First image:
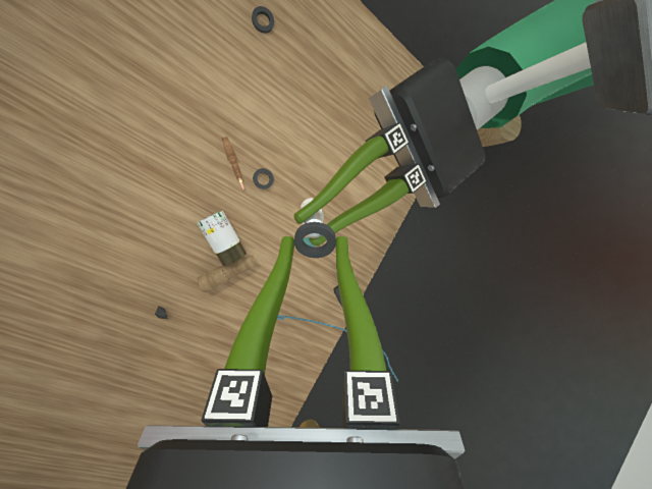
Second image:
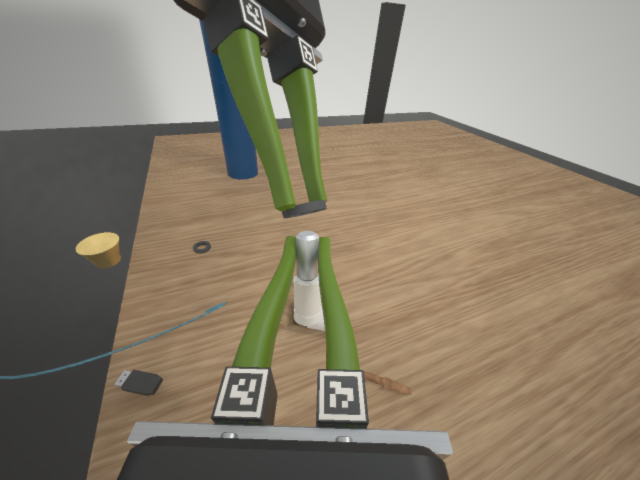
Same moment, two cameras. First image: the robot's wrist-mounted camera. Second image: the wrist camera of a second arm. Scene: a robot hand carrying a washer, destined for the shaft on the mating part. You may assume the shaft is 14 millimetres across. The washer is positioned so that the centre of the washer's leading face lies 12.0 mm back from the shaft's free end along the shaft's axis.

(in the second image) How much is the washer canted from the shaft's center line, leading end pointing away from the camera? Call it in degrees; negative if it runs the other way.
-17

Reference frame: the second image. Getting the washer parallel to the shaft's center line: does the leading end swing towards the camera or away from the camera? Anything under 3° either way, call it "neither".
away

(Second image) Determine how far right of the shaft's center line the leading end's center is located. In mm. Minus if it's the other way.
-1

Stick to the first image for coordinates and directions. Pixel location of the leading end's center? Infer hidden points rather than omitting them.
(315, 237)

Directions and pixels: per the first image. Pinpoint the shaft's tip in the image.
(314, 229)

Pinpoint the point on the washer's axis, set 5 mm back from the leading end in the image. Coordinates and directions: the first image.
(314, 243)

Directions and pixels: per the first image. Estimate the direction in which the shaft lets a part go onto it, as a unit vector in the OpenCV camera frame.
[-0.09, -0.36, 0.93]

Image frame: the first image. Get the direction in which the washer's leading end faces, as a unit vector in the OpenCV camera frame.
[0.02, -0.66, 0.75]

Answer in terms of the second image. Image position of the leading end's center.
(305, 213)

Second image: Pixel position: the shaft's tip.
(307, 233)

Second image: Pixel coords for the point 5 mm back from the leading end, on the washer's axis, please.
(303, 205)

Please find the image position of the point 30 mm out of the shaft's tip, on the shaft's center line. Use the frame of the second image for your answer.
(307, 183)

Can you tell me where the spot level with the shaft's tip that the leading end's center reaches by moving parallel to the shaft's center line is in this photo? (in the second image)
(305, 232)

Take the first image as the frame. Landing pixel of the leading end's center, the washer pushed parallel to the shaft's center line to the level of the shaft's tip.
(314, 231)

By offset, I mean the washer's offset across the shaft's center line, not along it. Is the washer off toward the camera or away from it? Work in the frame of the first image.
away

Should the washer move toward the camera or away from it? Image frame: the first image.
toward
